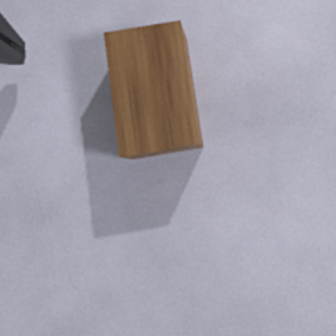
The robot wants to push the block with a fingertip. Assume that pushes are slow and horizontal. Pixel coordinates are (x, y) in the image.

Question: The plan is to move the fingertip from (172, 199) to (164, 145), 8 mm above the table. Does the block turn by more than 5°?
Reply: No.

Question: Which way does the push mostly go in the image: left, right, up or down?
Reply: up
